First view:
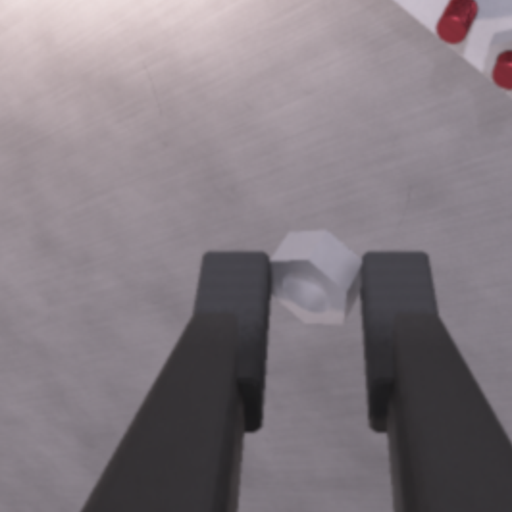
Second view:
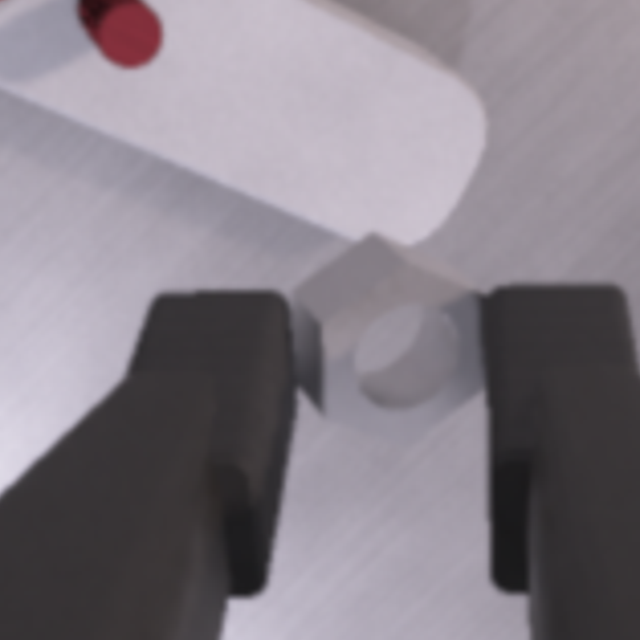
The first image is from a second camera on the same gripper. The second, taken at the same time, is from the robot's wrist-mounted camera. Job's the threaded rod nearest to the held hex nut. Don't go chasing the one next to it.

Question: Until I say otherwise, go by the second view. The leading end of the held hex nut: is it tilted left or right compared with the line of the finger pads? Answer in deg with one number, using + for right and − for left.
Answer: -25

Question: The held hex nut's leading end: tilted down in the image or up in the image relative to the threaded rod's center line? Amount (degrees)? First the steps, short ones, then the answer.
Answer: Leading end at (371, 321)
10 mm back along its center line: (425, 376)
If it were straight, that would be at (419, 379)
The difference has a component of 2.2 px up in the image
At about 12.61 px/mm, that's 2.2 / 12.61 = 0.2 mm
Its back end leans asin(0.2 / 10) = 1° that way, so its leading end points down in the image
Final answer: 1° down
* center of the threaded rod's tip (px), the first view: (450, 30)
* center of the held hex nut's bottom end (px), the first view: (325, 261)
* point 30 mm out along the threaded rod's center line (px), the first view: (415, 97)
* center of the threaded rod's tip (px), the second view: (131, 36)
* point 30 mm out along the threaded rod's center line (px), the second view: (198, 116)
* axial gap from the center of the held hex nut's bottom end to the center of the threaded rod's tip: 79.3 mm
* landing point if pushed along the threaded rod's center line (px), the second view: (135, 41)
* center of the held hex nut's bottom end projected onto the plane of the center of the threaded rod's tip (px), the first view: (449, 28)
